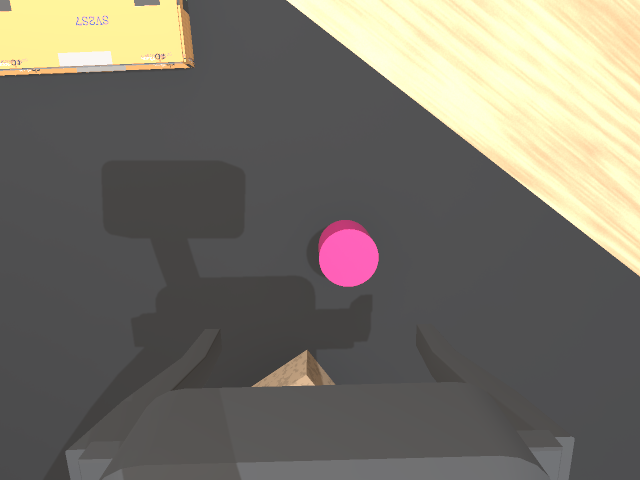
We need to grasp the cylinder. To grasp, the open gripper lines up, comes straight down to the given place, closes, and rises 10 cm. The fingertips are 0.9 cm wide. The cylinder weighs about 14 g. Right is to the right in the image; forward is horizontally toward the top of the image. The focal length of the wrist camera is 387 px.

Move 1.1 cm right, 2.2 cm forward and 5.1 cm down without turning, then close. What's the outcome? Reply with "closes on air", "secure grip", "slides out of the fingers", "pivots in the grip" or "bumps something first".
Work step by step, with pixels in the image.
Open fingertips: [264, 250] and [414, 247]
Their height above the table: 1.0 cm
Way in: clear.
The fingers overlap it by 1.4 cm from their tips.
Width at the pads: 2.8 cm
Once gripped, the pads press on it head-on.
Weight: about 14 g
Center of mass: [346, 251], 0.1 cm horizontally from the middle of where it's gripped
The pads can hold that.
Answer: secure grip

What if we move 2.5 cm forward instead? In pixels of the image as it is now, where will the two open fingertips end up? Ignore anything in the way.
[217, 277] and [420, 273]

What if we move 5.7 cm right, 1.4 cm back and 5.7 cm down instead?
[353, 313] and [493, 310]

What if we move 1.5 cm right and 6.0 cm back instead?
[265, 469] and [443, 464]
